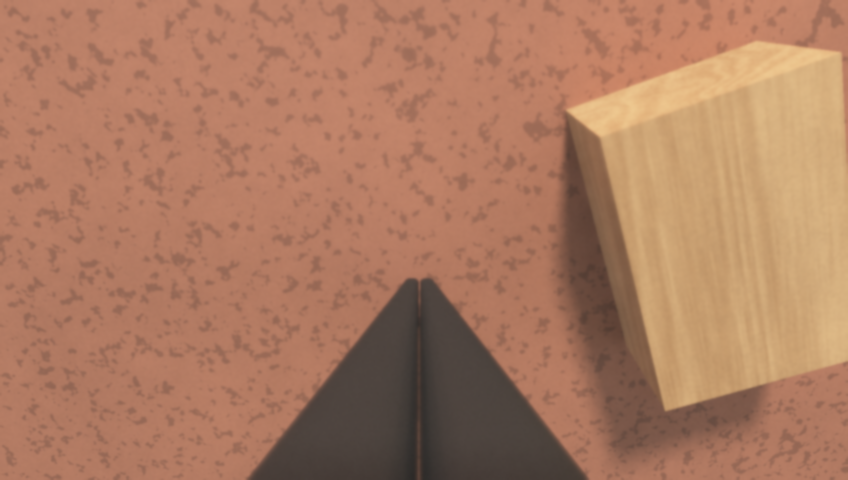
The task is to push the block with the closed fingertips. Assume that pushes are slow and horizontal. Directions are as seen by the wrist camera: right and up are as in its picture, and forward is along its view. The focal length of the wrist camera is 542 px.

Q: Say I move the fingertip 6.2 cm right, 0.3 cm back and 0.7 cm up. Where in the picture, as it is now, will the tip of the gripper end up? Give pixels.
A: [727, 277]

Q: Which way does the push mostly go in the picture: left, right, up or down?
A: right

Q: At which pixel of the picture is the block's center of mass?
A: [709, 232]

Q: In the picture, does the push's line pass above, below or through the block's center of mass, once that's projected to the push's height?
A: Below it

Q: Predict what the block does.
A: It slides, and turns counterclockwise by about 40° (seen from above).
